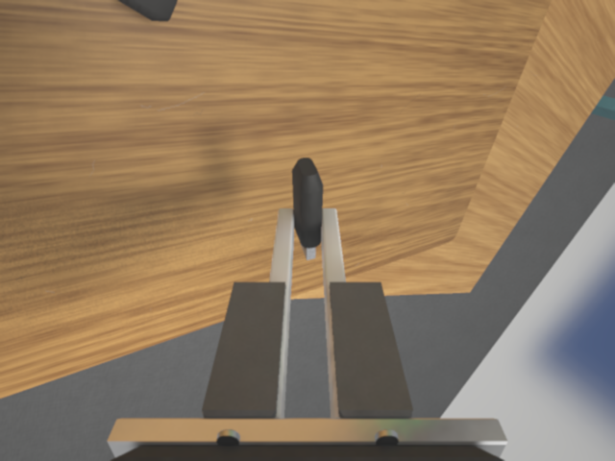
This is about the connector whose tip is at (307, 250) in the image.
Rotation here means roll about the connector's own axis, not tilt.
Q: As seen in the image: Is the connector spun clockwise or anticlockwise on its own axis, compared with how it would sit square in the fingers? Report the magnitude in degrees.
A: 17.6° anticlockwise
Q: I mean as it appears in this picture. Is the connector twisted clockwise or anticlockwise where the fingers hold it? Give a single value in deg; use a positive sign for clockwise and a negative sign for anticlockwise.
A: -17.6
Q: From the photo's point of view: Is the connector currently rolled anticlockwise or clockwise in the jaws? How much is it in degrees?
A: 17.6° anticlockwise
